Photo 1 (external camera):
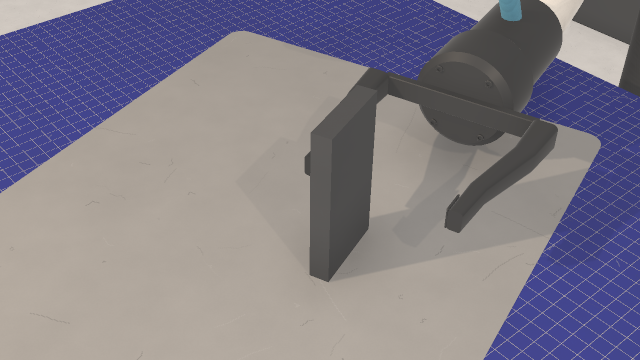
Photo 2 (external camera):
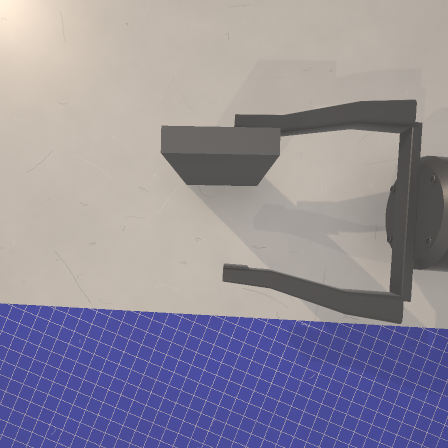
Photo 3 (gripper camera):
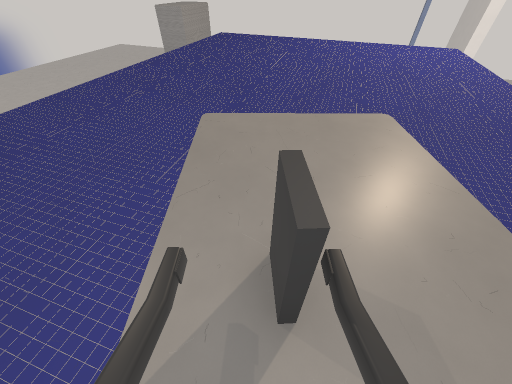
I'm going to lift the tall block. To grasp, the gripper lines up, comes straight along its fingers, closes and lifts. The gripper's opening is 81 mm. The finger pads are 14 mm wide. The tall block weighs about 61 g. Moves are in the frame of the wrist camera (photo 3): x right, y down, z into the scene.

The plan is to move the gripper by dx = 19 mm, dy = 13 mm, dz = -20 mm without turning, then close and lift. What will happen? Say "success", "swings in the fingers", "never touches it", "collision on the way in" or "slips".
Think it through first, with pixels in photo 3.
Open fingertips: [211, 290] and [372, 292]
Their height above the table: 54 mm
Way in: clear.
Between the pads: nothing. They close 2 mm short of it.
Answer: never touches it

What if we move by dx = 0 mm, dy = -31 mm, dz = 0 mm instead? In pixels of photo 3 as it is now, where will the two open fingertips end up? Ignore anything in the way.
[185, 200] and [322, 202]

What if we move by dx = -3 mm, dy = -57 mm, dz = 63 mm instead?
[203, 168] and [297, 169]

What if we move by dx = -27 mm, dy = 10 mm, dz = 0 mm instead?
[140, 270] and [277, 271]

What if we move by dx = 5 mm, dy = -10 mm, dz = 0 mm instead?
[193, 236] and [331, 238]

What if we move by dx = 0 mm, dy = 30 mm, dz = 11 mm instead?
[190, 296] and [317, 297]

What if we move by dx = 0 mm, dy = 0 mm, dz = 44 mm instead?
[202, 238] and [306, 239]

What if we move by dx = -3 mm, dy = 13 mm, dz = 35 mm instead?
[196, 258] and [305, 259]
